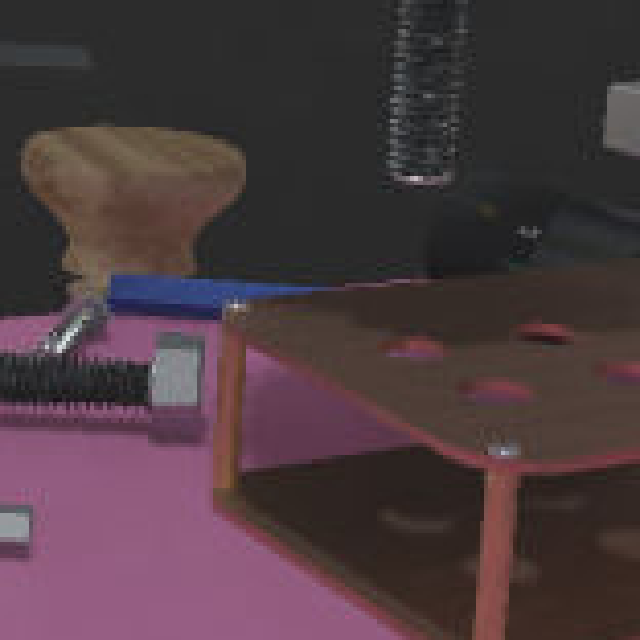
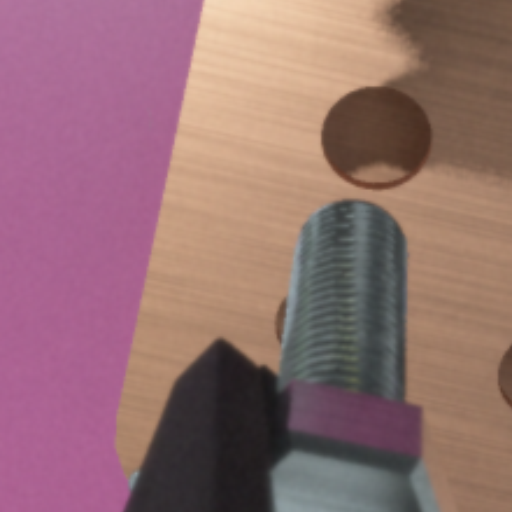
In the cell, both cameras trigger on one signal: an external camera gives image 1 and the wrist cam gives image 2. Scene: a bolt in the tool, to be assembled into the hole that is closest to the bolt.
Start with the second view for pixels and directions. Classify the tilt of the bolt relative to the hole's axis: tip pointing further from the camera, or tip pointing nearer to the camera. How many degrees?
0.0 degrees

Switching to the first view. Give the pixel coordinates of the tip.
(420, 176)

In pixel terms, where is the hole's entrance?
(415, 349)

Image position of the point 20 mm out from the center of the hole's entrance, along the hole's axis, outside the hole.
(423, 239)

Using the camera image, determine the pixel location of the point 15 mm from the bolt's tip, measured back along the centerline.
(426, 91)

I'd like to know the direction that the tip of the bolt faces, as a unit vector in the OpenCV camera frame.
[-0.10, 0.97, 0.23]

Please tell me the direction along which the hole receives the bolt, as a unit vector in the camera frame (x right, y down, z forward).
[-0.10, 0.97, 0.23]

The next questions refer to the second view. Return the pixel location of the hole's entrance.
(376, 138)

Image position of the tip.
(351, 247)

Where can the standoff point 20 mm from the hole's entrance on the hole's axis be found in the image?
(372, 206)

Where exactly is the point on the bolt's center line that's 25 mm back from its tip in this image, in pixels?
(343, 359)

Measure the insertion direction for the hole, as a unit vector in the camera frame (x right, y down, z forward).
[0.05, -0.44, 0.90]

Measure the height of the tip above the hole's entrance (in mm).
31.5

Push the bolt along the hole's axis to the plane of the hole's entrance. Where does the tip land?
(359, 136)

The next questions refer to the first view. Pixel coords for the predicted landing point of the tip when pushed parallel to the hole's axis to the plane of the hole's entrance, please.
(406, 350)
